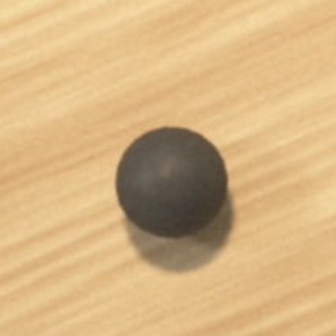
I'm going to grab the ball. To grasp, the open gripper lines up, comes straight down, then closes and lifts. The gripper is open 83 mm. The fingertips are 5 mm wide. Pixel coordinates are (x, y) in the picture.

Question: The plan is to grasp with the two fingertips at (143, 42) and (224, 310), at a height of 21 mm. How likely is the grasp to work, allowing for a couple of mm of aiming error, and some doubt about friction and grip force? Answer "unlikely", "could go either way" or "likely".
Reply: could go either way
